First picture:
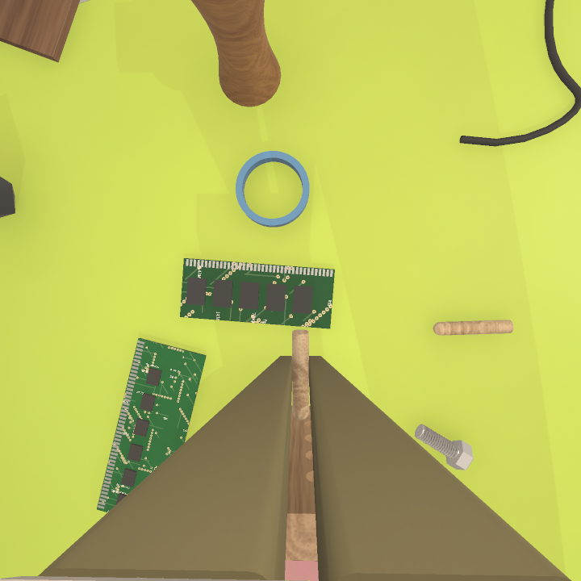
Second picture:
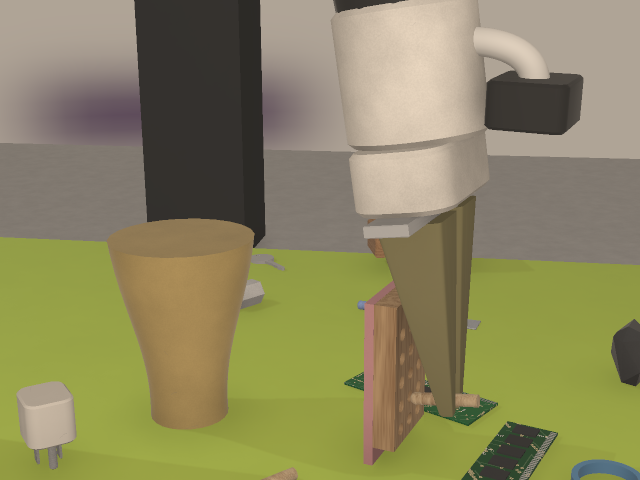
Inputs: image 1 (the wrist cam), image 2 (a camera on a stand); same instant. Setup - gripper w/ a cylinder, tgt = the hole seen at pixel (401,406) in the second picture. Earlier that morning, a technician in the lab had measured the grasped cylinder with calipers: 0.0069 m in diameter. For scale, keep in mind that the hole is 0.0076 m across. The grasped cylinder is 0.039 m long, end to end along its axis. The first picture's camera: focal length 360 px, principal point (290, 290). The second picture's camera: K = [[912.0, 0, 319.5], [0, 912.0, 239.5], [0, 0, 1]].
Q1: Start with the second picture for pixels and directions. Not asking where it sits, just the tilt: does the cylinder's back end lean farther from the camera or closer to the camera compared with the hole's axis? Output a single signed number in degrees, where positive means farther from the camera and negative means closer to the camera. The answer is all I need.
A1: -4
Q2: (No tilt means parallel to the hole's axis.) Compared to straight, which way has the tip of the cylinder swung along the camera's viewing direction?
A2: Away from the camera
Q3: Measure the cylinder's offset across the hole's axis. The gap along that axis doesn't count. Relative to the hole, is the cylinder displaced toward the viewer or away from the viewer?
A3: Away from the viewer
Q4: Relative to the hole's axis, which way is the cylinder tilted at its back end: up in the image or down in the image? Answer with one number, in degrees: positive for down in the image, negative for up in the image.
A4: -8
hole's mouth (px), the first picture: (313, 424)
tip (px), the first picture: (300, 418)
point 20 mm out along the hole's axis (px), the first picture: (313, 378)
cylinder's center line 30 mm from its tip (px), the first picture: (300, 352)
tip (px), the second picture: (410, 397)
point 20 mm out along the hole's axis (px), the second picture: (435, 412)
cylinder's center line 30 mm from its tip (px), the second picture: (462, 400)
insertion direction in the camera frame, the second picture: [-0.91, -0.11, 0.41]
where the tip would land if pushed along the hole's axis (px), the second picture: (404, 396)
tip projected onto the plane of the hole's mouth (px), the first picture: (300, 427)
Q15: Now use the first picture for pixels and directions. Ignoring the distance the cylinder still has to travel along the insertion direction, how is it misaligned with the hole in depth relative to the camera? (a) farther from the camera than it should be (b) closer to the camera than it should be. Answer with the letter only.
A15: b
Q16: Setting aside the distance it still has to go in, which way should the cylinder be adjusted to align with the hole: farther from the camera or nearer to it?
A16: Farther
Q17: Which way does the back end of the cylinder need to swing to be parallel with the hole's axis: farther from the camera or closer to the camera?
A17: farther
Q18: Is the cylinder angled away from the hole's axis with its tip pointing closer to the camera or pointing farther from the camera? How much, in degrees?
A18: farther, 9°
